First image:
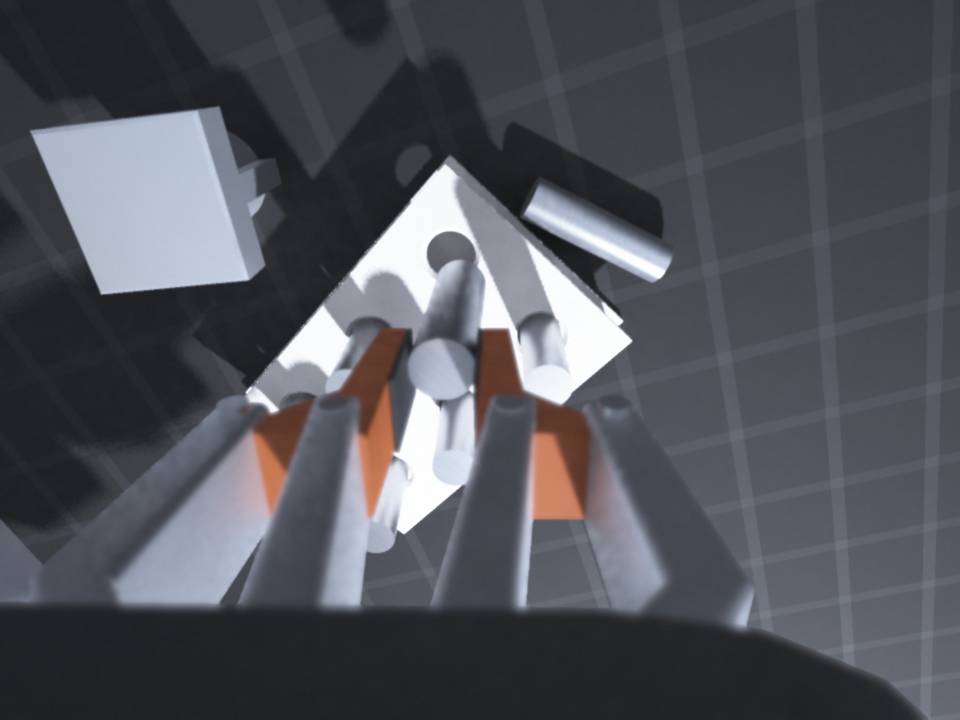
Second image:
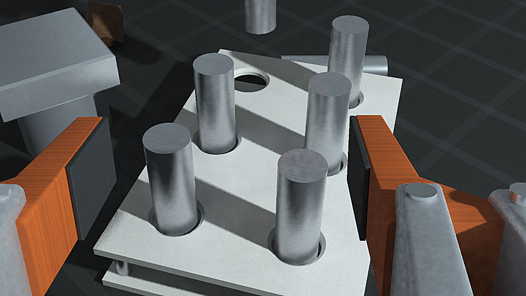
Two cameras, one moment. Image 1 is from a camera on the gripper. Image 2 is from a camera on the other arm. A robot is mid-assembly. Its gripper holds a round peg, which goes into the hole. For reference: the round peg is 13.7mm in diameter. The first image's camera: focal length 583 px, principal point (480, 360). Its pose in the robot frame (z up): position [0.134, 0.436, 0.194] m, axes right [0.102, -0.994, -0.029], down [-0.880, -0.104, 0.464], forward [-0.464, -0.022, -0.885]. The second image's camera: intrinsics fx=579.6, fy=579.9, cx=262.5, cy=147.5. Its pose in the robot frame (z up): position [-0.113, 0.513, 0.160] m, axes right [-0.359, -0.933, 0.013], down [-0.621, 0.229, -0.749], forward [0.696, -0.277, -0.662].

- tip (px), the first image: (461, 284)
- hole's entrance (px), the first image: (450, 256)
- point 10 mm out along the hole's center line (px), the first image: (448, 266)
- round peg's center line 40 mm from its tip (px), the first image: (446, 350)
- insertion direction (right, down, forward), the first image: [0.03, -0.46, 0.89]
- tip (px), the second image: (258, 25)
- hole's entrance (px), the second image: (248, 79)
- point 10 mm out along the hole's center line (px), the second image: (248, 59)
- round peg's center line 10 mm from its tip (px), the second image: (258, 2)
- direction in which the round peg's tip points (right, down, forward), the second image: [0.00, 0.74, 0.67]
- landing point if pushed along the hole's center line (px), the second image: (258, 76)
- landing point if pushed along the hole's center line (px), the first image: (465, 256)
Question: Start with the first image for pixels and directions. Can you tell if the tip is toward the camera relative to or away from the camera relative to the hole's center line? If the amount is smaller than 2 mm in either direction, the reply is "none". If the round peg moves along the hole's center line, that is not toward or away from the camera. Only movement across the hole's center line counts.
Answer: none
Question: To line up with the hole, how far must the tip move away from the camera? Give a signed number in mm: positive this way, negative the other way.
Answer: +1
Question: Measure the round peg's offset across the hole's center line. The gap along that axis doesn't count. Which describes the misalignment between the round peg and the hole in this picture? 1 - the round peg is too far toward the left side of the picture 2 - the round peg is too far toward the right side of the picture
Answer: 2
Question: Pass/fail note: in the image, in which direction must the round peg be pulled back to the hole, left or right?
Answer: Left
